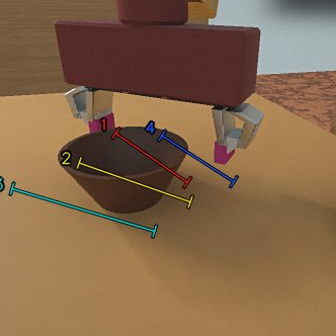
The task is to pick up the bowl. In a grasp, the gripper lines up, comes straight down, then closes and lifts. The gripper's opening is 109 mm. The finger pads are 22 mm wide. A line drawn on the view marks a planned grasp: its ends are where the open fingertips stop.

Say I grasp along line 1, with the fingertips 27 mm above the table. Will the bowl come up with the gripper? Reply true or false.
true
